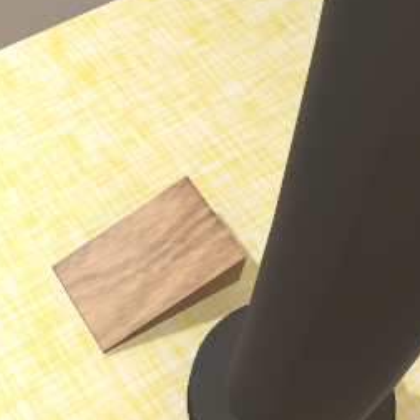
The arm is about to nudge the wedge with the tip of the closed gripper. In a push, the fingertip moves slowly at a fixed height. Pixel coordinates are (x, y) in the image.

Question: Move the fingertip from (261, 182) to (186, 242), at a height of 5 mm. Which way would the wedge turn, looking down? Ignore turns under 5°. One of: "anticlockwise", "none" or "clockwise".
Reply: none
